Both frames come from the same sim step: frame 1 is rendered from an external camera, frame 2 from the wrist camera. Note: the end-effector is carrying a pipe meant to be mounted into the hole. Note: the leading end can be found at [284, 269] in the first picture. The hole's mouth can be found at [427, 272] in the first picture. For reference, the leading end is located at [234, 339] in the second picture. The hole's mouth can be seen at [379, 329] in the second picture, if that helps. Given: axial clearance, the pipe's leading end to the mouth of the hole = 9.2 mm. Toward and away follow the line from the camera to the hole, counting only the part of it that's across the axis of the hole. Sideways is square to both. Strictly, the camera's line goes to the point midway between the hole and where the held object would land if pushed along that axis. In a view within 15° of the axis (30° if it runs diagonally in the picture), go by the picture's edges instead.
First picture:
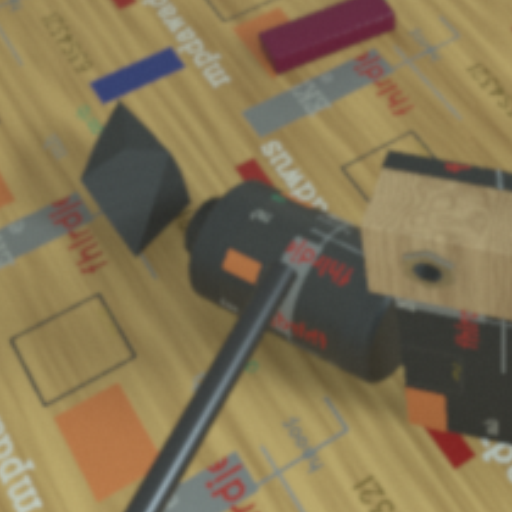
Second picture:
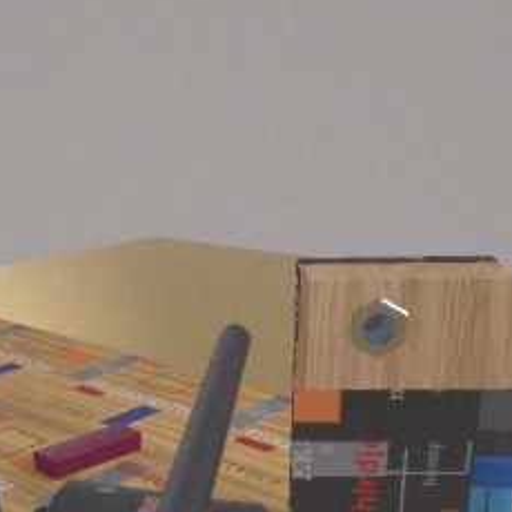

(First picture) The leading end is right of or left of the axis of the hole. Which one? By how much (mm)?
41.8 mm left

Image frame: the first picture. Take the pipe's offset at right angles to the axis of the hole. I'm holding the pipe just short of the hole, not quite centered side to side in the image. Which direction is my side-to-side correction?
Rightward.

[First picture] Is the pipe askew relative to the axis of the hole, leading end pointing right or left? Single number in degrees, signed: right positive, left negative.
6.2

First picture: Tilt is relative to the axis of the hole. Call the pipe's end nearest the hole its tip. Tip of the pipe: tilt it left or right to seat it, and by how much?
Left by 6.2°

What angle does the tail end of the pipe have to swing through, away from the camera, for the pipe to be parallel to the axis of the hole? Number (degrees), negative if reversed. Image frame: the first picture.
-6.0

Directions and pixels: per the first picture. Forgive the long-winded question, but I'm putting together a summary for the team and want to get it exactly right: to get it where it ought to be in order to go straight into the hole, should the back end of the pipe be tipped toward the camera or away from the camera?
Toward
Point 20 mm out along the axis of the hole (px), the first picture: [408, 326]
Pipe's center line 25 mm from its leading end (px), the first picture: [244, 337]
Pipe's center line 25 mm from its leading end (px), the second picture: [225, 371]
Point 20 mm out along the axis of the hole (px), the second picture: [393, 348]
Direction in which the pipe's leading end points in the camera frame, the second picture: [0.19, -0.40, 0.90]
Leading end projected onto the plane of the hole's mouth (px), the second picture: [233, 331]
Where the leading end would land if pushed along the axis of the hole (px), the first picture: [294, 246]
